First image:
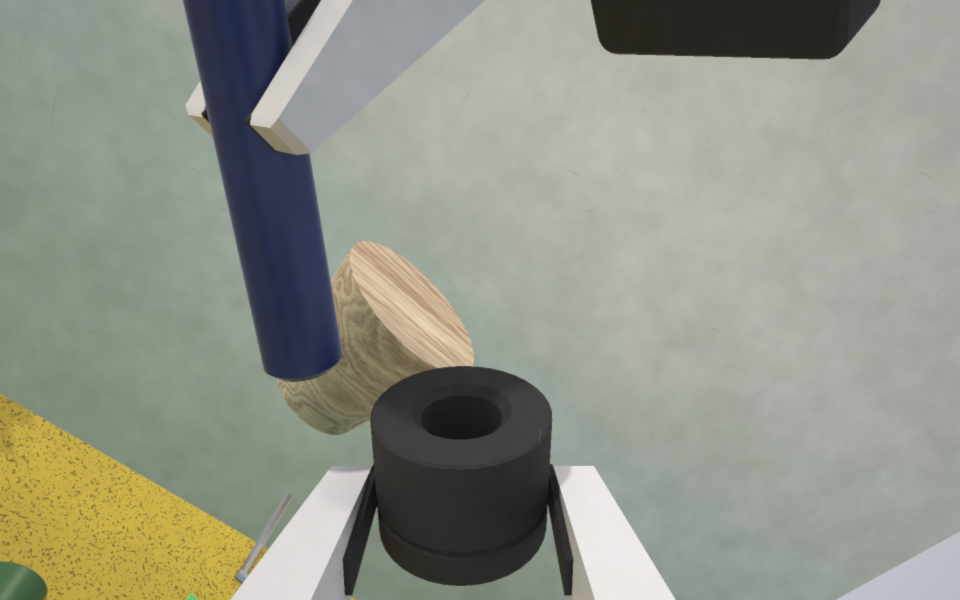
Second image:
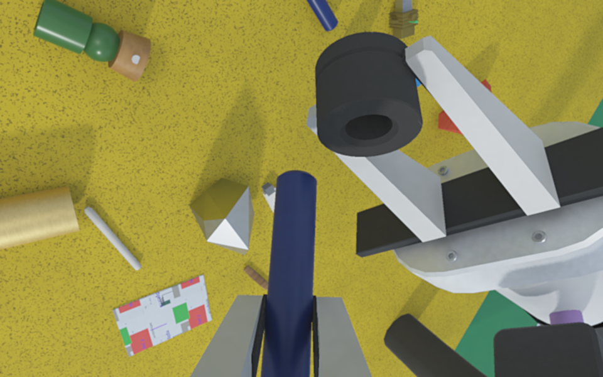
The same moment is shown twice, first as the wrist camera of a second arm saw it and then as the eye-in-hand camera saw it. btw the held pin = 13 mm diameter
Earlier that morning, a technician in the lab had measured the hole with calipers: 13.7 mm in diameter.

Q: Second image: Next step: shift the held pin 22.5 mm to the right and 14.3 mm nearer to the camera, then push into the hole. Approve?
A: Not yet. Swing the held pin's tail end 4 degrees to the right, pivoting on its tip. Then make that move, and slide it straight in.
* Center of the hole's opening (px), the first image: (461, 409)
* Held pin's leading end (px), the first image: (304, 366)
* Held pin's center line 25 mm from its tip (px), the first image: (277, 222)
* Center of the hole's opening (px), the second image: (369, 131)
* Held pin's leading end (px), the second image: (297, 177)
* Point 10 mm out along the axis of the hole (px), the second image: (372, 161)
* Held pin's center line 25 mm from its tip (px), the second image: (292, 253)
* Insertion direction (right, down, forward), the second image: [-0.01, -0.90, 0.43]
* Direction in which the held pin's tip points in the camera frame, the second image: [0.05, -0.91, 0.40]
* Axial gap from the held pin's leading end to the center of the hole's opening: 6.2 mm
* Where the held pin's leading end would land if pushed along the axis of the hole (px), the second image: (296, 160)
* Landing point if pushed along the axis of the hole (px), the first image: (308, 398)
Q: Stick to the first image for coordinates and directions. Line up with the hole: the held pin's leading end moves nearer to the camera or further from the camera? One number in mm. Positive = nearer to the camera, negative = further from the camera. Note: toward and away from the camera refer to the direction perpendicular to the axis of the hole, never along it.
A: 8.1
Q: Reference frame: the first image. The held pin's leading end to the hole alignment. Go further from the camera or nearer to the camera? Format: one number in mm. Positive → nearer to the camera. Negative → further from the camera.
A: 8.1
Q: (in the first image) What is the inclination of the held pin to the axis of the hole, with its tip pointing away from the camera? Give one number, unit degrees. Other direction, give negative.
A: -2
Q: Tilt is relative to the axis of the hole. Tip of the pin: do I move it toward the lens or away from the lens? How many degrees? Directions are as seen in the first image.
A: Away from the lens, 2°
